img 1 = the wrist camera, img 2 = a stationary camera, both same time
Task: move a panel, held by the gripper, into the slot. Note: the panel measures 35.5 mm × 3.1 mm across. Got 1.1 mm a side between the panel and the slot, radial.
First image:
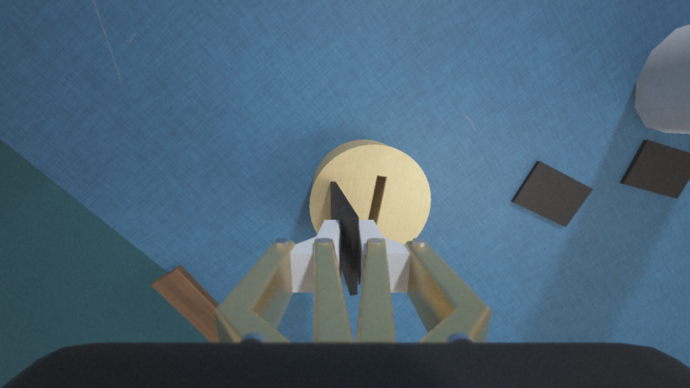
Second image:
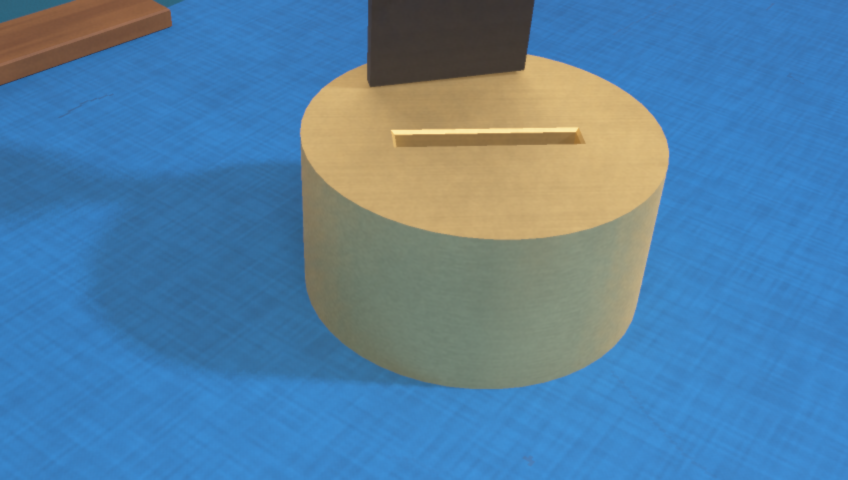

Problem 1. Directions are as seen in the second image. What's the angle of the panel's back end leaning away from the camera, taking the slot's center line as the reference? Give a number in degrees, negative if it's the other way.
-7
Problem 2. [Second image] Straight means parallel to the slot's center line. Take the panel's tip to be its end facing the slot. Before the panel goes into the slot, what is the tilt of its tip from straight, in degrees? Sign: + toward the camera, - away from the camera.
-7°
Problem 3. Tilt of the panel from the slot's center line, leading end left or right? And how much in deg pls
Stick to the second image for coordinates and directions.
Left, 1°
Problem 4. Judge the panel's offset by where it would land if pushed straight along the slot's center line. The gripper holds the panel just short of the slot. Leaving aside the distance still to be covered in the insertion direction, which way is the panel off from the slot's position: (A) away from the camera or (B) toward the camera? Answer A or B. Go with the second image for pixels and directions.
A
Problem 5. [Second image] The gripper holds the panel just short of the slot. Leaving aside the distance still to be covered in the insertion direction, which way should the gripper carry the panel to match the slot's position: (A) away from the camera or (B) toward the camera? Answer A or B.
B
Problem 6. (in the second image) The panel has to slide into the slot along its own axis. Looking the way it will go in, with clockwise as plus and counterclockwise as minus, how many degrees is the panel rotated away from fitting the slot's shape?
-9°
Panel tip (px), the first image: (333, 209)
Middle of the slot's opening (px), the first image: (375, 206)
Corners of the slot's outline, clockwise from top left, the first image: (377, 176), (386, 177), (373, 235), (365, 234)
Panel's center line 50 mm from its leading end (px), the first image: (351, 251)
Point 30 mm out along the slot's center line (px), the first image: (387, 226)
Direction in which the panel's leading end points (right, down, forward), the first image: [-0.20, -0.31, 0.93]
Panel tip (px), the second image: (446, 75)
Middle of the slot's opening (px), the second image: (488, 137)
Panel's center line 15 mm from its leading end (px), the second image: (451, 15)
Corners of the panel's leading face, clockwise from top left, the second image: (366, 79), (519, 63), (524, 70), (369, 88)
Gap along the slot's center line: 0.7 mm
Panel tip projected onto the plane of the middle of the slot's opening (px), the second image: (446, 78)
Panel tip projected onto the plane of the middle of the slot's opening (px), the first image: (333, 209)
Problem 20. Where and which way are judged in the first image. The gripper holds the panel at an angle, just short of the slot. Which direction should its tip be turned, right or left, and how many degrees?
Right, 6 degrees
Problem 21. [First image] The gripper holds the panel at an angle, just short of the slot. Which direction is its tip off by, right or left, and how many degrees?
Left, 6 degrees
